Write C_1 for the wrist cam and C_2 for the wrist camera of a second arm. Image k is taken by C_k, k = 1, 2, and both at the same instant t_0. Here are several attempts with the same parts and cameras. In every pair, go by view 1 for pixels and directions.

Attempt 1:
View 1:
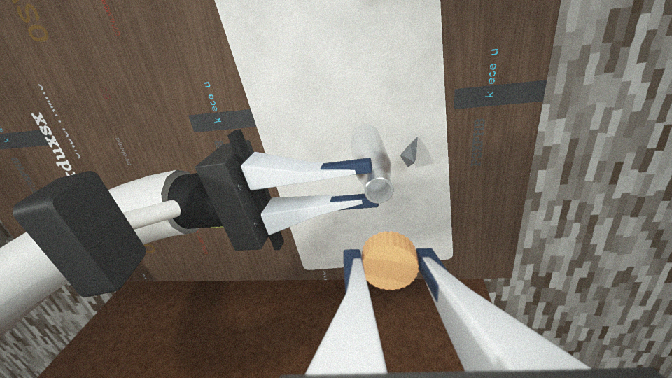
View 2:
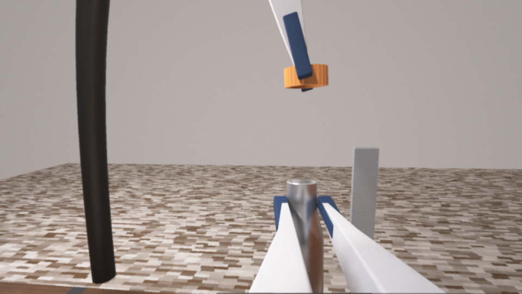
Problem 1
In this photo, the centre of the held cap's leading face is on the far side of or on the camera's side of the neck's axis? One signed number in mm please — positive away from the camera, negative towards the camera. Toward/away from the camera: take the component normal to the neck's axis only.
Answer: 1.8

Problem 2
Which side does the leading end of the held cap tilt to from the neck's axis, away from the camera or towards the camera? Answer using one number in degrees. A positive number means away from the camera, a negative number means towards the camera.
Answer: 4

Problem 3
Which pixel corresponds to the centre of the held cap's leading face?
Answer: (388, 253)

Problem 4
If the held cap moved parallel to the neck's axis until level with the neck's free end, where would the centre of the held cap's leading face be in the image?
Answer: (374, 194)

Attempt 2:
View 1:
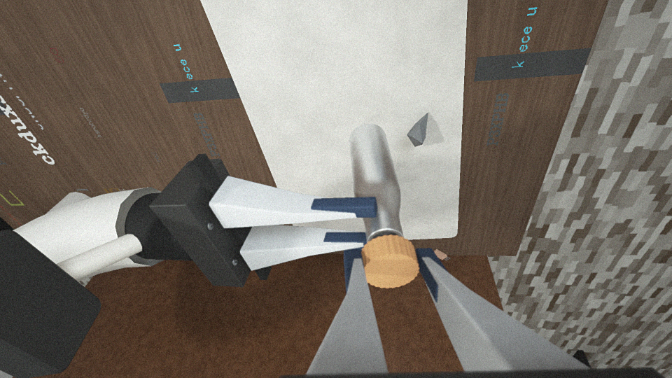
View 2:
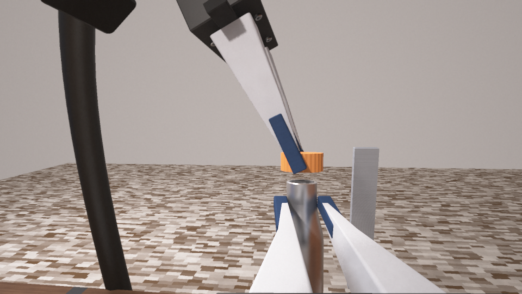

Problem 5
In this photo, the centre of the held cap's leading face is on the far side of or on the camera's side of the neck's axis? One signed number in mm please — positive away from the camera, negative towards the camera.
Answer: 0.0

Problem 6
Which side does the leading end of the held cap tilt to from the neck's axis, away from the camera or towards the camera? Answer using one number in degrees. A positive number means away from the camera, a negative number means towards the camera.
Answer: 0

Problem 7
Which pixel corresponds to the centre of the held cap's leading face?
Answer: (387, 253)

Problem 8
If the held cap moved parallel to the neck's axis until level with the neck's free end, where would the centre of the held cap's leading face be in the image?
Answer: (385, 242)

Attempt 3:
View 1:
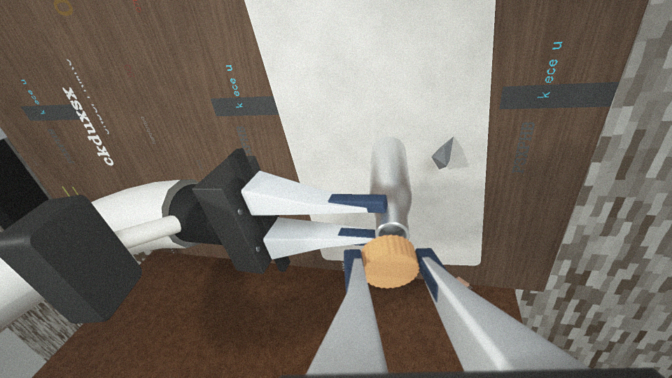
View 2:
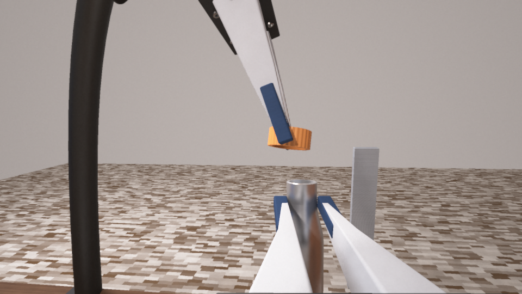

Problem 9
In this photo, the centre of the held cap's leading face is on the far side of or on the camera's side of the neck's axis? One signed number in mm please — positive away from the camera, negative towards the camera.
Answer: -8.7

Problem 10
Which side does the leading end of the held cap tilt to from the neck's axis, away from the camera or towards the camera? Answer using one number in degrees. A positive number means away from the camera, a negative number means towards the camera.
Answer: -6

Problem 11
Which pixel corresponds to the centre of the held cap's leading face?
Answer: (387, 253)

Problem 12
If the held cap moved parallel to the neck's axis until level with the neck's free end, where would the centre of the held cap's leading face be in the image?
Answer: (386, 224)
